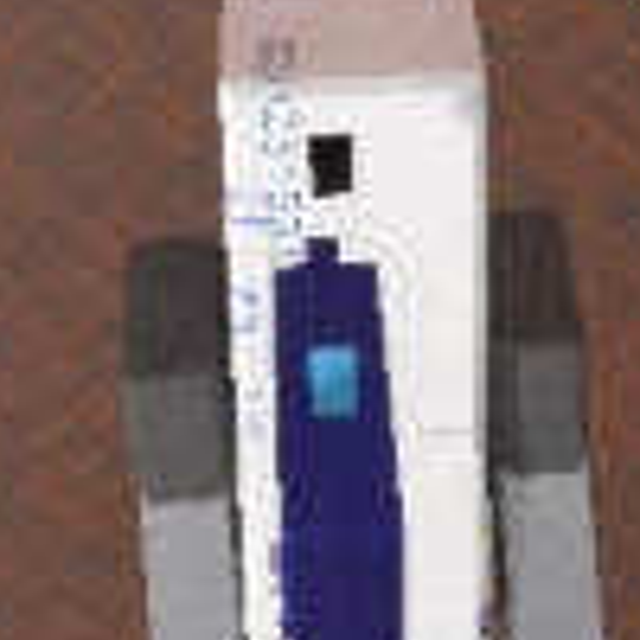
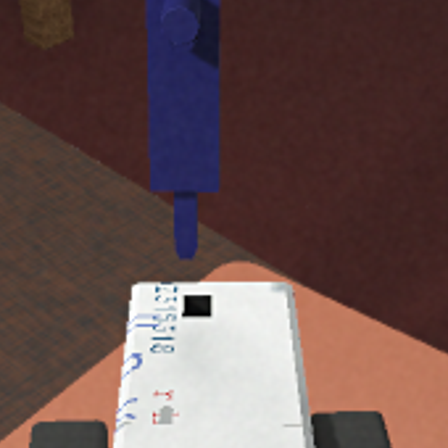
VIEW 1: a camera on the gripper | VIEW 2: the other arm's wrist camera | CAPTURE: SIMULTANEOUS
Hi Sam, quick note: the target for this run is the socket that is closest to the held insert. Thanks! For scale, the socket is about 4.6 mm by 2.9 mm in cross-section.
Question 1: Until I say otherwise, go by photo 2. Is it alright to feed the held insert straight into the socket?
Not yet. Move the held insert 1.1 mm to the right and 3.0 mm away from the viewer. Then push it straight in.
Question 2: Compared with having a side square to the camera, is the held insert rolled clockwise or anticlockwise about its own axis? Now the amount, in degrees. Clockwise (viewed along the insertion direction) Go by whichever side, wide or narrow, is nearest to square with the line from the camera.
Unclear from this view: probably between 24° clockwise and 8° anticlockwise. I'd look again from closer, or from another side.
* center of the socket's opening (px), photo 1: [331, 165]
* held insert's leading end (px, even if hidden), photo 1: [320, 252]
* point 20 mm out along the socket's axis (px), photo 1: [338, 294]
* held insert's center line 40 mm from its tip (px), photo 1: [341, 560]
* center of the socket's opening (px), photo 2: [197, 305]
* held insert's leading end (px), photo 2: [186, 255]
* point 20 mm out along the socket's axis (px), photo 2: [194, 139]
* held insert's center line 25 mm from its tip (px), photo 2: [184, 30]
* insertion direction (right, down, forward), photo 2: [0.03, 0.94, 0.34]
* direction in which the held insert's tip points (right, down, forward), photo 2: [0.02, 0.94, 0.34]
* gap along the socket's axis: 7.9 mm
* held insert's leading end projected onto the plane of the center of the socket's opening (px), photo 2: [187, 319]
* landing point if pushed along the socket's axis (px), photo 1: [318, 203]
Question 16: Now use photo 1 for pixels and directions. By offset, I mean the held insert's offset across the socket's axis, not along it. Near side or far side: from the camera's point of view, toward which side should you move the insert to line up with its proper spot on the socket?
Near side
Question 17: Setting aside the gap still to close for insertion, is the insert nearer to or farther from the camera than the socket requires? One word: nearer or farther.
farther
